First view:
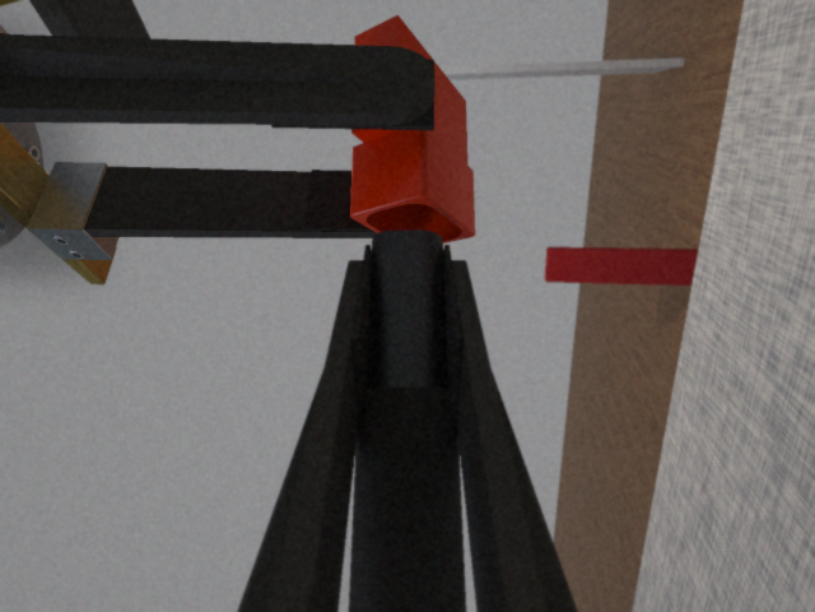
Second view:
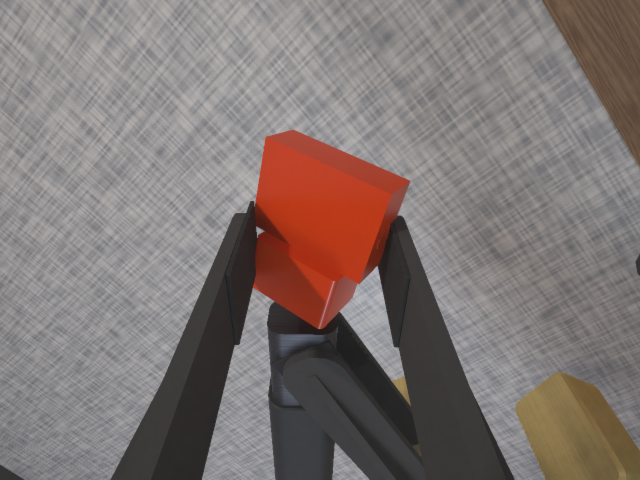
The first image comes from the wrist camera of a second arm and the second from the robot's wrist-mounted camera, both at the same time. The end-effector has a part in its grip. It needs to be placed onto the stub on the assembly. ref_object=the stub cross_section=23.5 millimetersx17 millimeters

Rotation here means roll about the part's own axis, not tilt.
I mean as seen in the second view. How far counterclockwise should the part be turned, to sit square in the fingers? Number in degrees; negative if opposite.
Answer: 31.8

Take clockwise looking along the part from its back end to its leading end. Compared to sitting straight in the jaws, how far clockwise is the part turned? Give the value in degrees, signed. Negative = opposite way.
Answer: 31.8

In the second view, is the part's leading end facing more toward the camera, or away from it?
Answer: away
